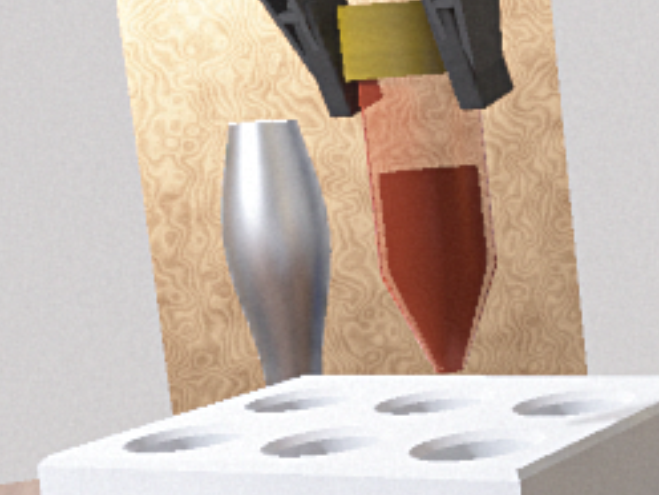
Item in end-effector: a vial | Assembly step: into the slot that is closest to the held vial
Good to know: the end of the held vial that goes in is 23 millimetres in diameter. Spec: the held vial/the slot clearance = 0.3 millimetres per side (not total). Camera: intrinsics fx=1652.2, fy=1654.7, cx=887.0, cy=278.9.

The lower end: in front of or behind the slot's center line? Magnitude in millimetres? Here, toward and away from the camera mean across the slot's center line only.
Can't tell exactly from this view: somewhere between 0.0 mm and 12.0 mm behind. A closer look or another angle would help.
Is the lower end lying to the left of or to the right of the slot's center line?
Left
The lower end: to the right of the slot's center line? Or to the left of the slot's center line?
Left
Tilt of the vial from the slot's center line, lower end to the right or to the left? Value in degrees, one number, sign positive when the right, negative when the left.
0
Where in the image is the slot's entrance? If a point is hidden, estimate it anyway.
[477, 444]
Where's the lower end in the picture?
[450, 370]
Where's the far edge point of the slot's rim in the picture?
[475, 432]
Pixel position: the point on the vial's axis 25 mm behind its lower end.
[437, 248]
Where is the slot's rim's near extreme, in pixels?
[479, 456]
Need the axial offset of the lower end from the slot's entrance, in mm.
15.3
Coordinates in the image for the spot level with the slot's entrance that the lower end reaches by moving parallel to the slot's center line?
[458, 444]
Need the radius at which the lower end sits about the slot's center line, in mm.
4.4
